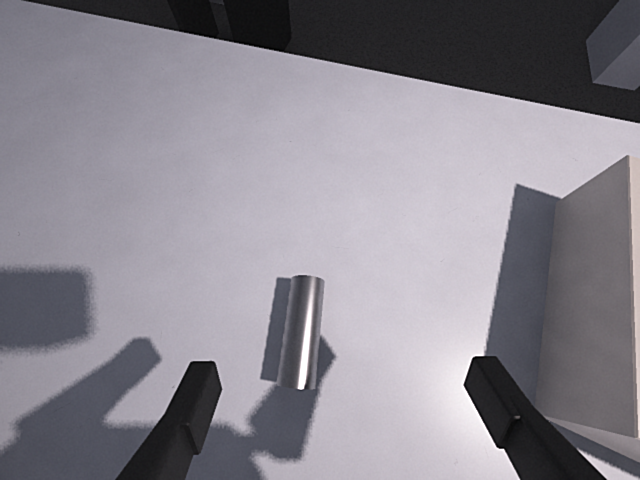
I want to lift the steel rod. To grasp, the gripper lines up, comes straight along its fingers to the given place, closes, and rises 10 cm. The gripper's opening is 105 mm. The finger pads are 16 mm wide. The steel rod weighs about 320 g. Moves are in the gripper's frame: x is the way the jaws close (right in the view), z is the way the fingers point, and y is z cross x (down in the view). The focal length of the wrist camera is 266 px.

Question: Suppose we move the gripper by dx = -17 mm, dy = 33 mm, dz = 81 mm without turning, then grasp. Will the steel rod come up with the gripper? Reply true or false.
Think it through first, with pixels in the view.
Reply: Open fingertips: [239, 310] and [378, 308]
Their height above the table: 14 mm
Way in: clear.
The fingers overlap it by 29 mm from their tips.
Width at the pads: 27 mm
Once gripped, the pads press on it about 5° from head-on.
Weight: about 320 g
Center of mass: [302, 329]
The pads can hold that.
Answer: true
